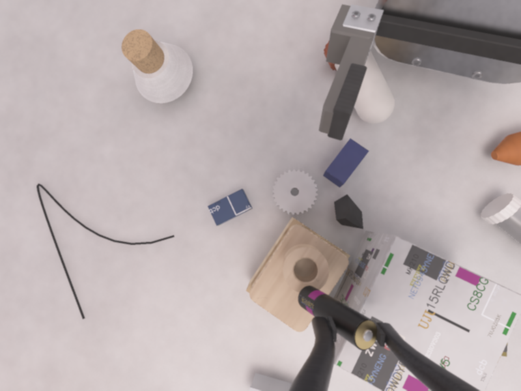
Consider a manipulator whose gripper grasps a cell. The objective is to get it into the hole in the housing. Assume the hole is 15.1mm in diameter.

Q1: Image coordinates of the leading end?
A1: (307,296)

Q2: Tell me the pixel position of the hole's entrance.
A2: (305,270)

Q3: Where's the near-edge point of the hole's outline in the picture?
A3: (302,259)

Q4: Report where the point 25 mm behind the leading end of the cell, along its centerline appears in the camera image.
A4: (332,313)

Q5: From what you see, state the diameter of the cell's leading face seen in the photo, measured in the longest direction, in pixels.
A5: 24

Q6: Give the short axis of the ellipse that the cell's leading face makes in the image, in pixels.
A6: 19

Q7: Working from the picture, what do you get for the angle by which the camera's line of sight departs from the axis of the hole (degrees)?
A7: 13

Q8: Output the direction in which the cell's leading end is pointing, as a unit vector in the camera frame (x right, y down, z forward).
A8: [-0.38, -0.02, 0.92]

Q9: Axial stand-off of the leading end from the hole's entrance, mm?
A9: Can't tell exactly from nearly end-on: about 0 to 15 mm. A look from the side would settle it.

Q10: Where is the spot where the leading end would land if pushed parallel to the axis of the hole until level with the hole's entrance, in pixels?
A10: (307,295)

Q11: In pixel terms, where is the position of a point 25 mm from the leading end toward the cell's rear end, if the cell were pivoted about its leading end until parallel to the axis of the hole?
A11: (311,311)

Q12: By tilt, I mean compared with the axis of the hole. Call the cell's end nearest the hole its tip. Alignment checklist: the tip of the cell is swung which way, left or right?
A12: left

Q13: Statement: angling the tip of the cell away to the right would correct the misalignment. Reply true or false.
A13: true

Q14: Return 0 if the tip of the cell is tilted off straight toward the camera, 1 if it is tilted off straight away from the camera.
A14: 0

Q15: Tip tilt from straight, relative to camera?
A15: 12° toward the camera.

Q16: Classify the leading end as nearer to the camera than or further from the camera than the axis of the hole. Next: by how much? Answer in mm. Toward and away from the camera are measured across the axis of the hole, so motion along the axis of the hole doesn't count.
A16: 14.8 mm further

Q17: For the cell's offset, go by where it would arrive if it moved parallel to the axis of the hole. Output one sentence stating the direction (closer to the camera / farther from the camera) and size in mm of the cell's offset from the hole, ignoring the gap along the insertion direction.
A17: The cell is 14.8 mm farther from the camera.
